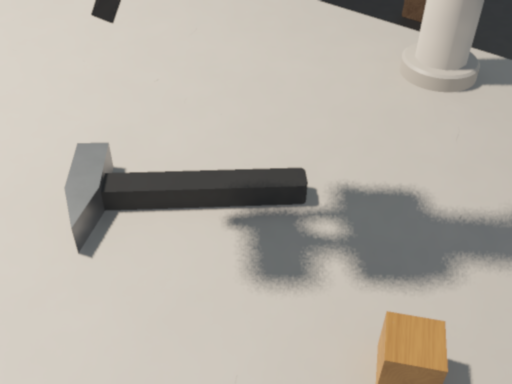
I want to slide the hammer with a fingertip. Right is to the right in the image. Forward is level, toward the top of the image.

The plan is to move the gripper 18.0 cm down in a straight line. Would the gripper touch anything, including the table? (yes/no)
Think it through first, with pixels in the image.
Path of the gripper's tip: (102, 15) to (135, 208)
Height above the table: 17.2 cm to -0.7 cm
After 14.8 cm, a finger hits the hammer at (139, 183).
Answer: yes
